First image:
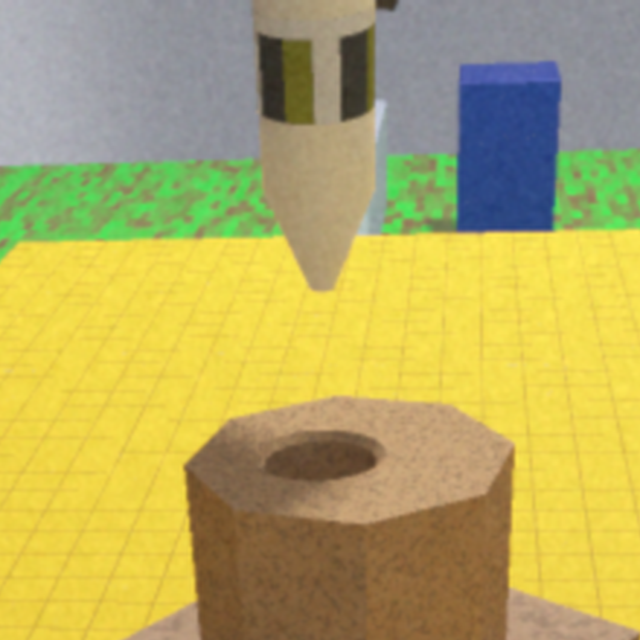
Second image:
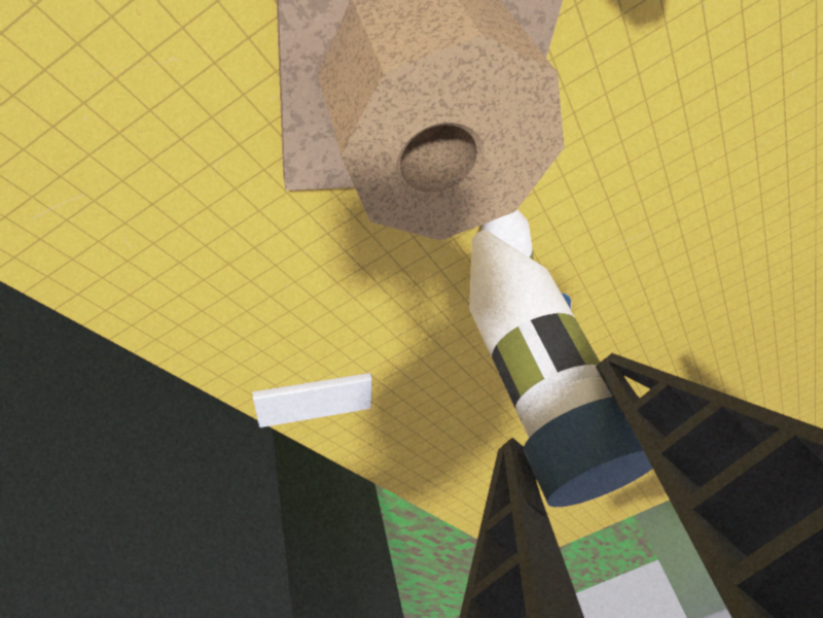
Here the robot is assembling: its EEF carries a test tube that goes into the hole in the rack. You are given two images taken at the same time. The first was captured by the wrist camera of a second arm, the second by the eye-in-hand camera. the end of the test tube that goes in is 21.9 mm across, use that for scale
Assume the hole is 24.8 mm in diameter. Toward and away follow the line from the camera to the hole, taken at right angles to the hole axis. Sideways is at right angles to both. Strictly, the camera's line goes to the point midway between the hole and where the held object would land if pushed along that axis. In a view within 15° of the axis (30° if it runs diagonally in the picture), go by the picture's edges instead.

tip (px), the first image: [322, 286]
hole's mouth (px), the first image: [320, 454]
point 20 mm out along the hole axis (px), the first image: [316, 363]
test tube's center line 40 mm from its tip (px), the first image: [315, 74]
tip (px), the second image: [481, 237]
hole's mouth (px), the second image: [440, 163]
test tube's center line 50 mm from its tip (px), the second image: [562, 396]
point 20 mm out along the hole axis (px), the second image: [459, 204]
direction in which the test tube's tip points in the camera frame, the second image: [-0.30, -0.78, 0.55]
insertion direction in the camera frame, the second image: [-0.24, -0.73, 0.64]
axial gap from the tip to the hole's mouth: 35.8 mm
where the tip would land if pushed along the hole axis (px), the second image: [445, 160]
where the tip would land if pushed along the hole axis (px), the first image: [327, 454]

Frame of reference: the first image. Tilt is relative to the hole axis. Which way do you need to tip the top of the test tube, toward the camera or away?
away

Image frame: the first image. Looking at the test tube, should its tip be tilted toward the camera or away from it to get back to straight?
toward

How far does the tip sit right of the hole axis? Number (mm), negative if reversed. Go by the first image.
1.7

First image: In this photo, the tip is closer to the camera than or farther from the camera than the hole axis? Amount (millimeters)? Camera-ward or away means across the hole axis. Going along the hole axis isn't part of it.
closer, 0.2 mm

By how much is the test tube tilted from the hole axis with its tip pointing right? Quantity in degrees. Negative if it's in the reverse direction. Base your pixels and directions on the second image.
-2
